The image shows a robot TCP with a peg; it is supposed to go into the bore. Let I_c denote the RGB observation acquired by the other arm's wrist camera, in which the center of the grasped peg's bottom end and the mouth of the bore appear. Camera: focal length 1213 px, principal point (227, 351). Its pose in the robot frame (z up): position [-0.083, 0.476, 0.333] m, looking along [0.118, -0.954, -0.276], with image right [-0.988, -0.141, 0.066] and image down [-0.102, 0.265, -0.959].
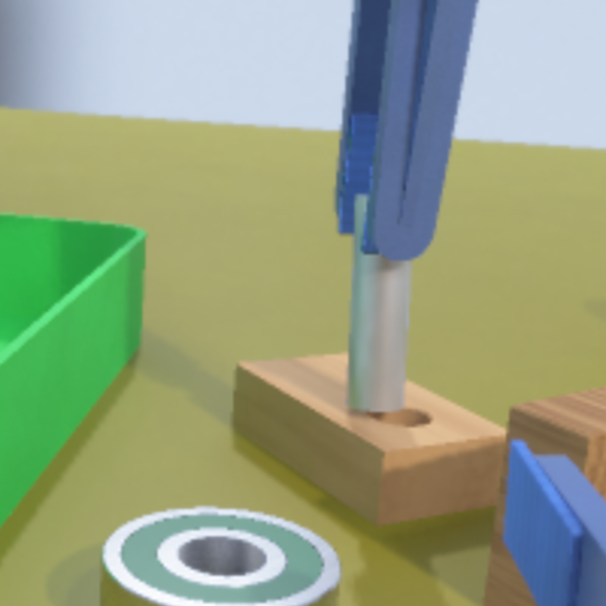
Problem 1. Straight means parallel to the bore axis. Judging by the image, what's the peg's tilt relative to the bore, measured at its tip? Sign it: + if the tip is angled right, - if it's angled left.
3°
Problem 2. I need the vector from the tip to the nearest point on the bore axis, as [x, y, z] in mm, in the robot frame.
[-5.8, -0.7, 0.0]
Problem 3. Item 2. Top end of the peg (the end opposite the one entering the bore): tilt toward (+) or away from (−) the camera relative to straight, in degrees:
-5°
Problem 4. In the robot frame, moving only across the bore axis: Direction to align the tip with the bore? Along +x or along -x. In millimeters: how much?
-x, 5.8 mm
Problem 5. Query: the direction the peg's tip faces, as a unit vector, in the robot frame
[-0.05, 0.09, -0.99]
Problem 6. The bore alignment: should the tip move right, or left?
right
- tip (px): (374, 405)
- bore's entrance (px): (400, 415)
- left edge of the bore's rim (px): (369, 411)
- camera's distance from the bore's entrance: 27.3 cm
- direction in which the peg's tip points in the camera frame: [-0.03, 0.98, 0.19]
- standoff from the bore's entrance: 2.0 mm
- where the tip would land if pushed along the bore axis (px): (373, 413)
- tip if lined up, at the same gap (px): (401, 406)
